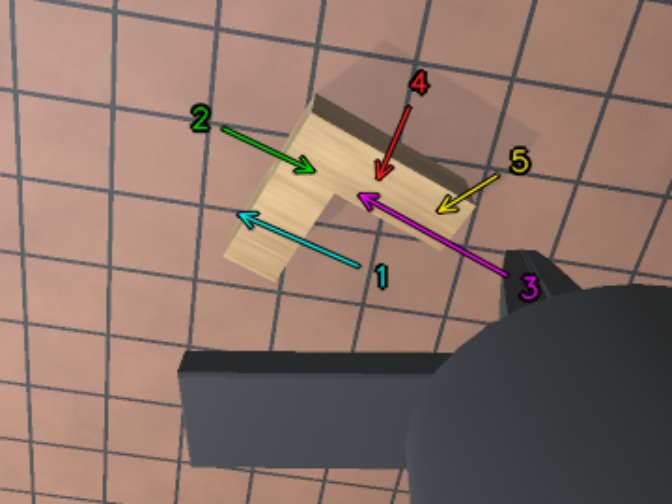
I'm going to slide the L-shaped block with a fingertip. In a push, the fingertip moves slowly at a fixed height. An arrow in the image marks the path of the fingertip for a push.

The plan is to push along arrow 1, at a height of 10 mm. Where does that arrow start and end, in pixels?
From (358, 266) to (240, 214)

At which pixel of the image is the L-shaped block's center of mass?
(338, 187)

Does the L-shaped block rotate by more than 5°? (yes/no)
yes
